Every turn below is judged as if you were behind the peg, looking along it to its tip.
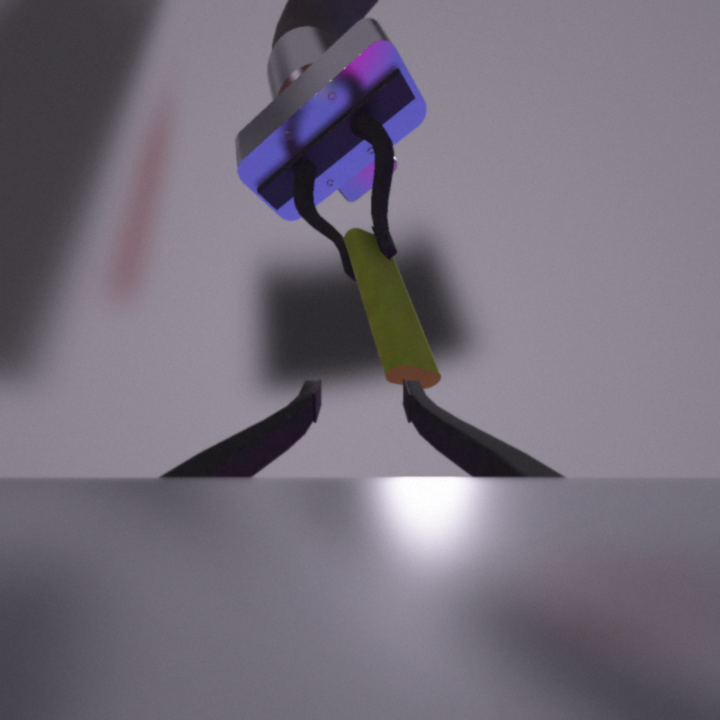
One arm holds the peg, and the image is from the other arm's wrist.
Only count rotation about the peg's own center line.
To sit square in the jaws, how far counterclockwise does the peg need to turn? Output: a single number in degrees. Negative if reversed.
+24

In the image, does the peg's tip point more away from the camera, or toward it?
Toward

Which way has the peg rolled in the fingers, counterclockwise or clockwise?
Clockwise
